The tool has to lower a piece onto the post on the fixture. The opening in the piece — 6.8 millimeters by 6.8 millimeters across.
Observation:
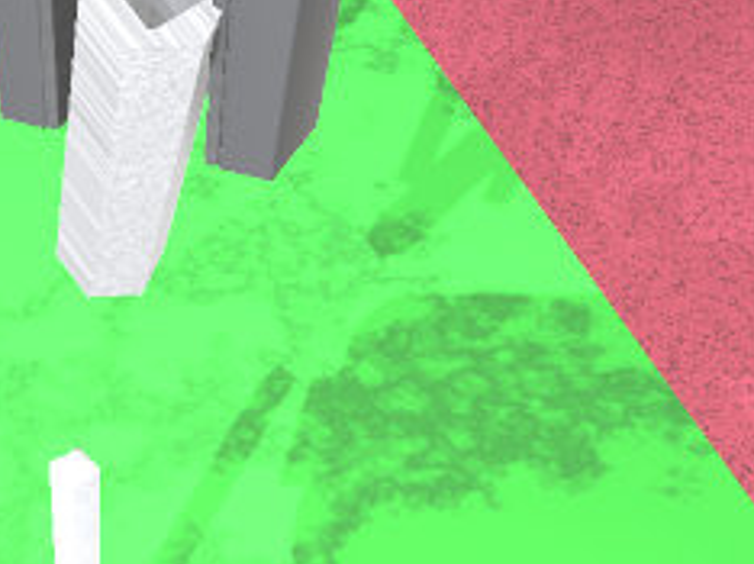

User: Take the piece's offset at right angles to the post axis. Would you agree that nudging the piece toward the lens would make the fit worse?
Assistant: Yes
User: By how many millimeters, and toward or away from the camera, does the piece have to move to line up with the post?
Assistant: 4.4 mm away from the camera.
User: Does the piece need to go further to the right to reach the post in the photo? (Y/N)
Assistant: N
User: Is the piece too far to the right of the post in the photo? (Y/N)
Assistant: Y
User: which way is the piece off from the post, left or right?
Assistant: right
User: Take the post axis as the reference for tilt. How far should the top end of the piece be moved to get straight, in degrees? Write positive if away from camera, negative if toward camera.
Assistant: +21.1°
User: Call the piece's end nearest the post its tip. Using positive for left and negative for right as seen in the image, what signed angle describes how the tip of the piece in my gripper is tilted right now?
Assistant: 4.5°
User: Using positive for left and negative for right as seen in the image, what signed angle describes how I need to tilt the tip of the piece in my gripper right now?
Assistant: -4.5°
